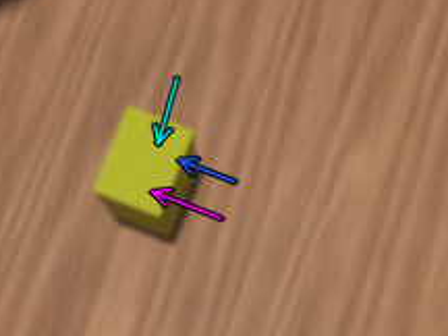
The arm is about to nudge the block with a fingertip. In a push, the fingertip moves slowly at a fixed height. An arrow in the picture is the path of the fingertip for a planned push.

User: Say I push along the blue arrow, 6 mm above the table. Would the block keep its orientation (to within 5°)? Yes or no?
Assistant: No
